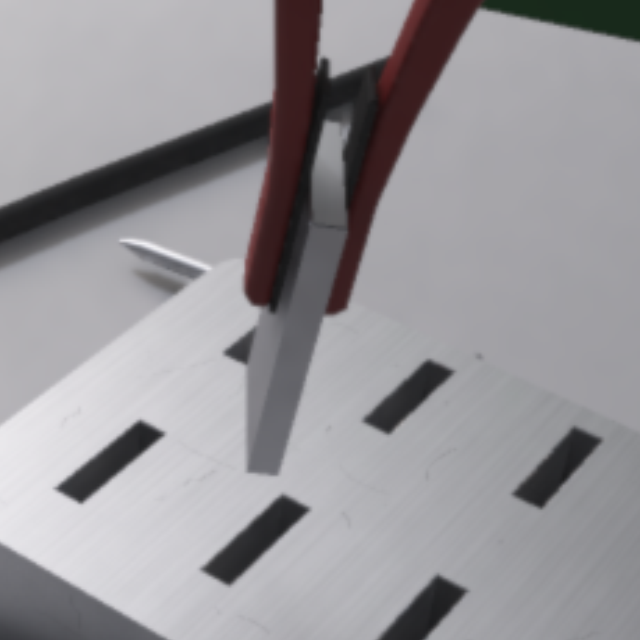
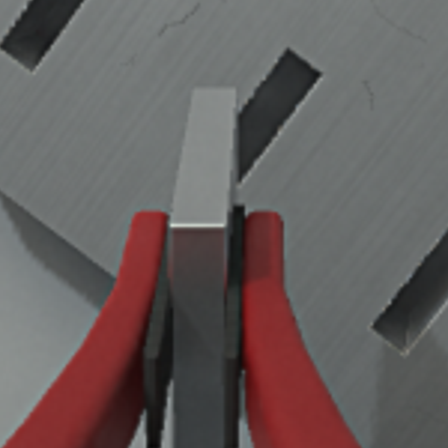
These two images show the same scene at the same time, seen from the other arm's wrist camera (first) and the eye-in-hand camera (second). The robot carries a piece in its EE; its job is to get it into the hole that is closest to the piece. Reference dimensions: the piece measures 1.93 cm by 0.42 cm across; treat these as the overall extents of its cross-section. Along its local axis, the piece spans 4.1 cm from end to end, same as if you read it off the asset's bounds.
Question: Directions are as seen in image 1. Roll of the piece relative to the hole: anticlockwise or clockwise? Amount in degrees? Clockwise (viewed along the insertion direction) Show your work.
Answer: Across its leading end, its midline runs from (246, 419) to (277, 423)
Matched to the hole, that would run from (249, 413) to (274, 429)
So it's rolled about 36° anticlockwise
=> anticlockwise, 36°
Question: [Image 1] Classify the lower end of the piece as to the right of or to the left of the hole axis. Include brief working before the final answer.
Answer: Leading end at (261, 421), hole at (256, 538)
Gap along the axis ≈ 22.7 mm
Pushed straight in, it lands at (251, 544)
Its miss has a component of 5.0 px to the left
Scale that way ≈ 7.02 px/mm
Offset = 5.0 / 7.02 = 0.7 mm
=> left
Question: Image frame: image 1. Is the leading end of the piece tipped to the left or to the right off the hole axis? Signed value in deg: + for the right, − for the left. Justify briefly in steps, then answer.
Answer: Leading end at (261, 421)
30 mm back along its center line: (307, 246)
If it were straight, that would be at (278, 228)
The difference has a component of 30.9 px to the right
At about 8.42 px/mm, that's 30.9 / 8.42 = 3.7 mm
Its rear end leans asin(3.7 / 30) = 7° that way, so its leading end points to the left
=> -7
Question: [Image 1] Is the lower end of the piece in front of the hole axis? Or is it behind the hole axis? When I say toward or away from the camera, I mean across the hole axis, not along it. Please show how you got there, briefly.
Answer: Image 1: leading end at (261, 421), hole at (256, 538)
Image 2: leading end at (215, 182), hole at (252, 131)
Let g be the gap along the axis, d the offset away from image 1's camera, and s the offset to the right in image 1
s ≈ -0.7 mm
In image 1 it looks 15.5 mm out along the axis: 0.72 g + 0.69 d = 15.5
In image 2 it looks 6.2 mm out along the axis: 0.21 g - 0.84 d - 0.51 s = 6.2
Solving: g = 22.7 mm, d = -1.3 mm
=> in front
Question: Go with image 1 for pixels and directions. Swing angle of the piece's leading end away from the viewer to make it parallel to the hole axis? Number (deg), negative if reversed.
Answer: -5
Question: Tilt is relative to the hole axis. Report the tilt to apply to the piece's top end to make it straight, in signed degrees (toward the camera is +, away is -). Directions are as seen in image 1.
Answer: -5°
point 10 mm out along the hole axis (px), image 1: (261, 486)
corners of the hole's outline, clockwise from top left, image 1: (201, 569), (282, 494), (310, 508), (229, 585)
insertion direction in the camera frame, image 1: [-0.05, 0.70, 0.71]
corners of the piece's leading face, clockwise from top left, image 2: (193, 87), (236, 87), (237, 274), (195, 274)
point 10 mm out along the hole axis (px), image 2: (240, 147)
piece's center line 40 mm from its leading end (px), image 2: (199, 344)
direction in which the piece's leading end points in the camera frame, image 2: [0.00, -0.22, 0.97]
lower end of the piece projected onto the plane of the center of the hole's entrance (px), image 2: (245, 142)
